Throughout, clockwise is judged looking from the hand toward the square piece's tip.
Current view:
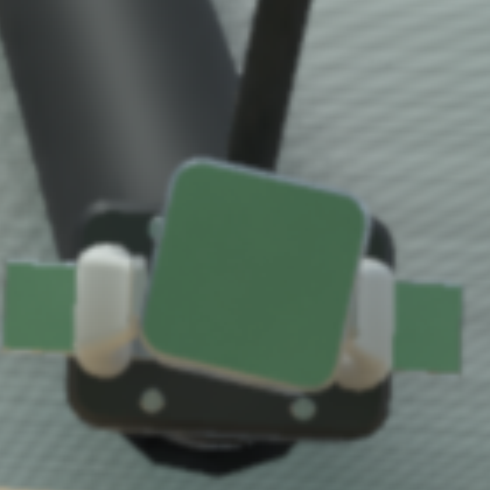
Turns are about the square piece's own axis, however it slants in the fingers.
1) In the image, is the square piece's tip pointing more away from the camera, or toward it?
toward
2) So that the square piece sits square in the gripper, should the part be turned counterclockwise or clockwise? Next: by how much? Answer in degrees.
10° clockwise
